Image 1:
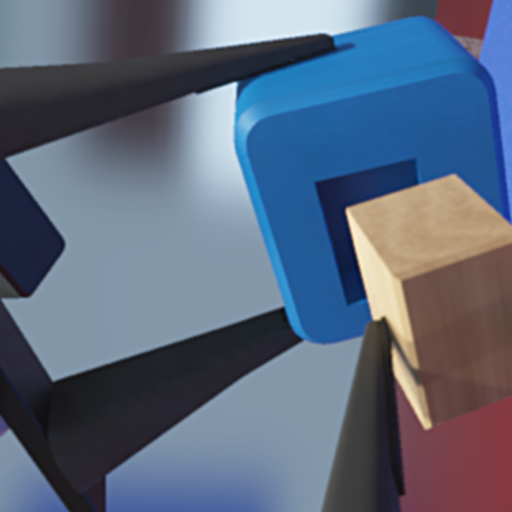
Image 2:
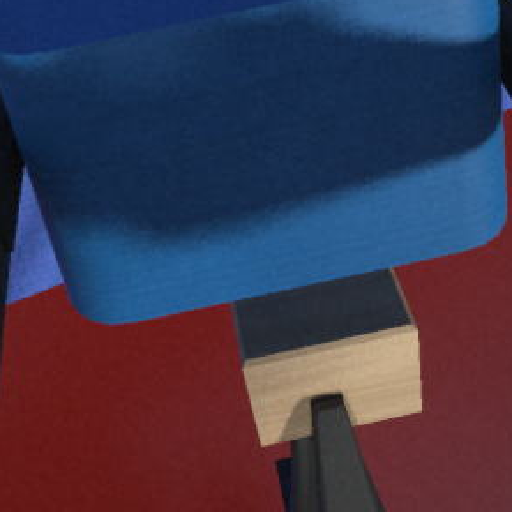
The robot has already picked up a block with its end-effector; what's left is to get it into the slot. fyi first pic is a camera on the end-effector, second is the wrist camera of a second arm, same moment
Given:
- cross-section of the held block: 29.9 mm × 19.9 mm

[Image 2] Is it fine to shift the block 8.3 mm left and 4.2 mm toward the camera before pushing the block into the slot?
No. Swing the block's tail end 9° toward the camera, pivoting on its leading end. Then make that move, and guide it straight in.
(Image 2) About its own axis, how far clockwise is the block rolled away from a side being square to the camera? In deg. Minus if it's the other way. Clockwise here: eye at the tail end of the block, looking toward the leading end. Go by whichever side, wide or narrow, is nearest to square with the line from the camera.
+7
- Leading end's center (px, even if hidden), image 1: (414, 262)
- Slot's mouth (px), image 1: (380, 235)
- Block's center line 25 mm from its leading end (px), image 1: (469, 334)
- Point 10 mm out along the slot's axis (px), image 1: (387, 257)
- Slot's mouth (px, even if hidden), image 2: (244, 189)
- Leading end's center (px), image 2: (315, 296)
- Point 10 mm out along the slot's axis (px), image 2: (254, 238)
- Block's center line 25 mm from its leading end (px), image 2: (327, 377)
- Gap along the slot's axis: 28.6 mm
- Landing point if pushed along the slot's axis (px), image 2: (292, 164)
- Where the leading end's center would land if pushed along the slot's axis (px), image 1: (389, 197)
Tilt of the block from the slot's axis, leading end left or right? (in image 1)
Left
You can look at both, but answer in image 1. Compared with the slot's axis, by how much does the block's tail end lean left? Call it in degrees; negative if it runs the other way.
-9
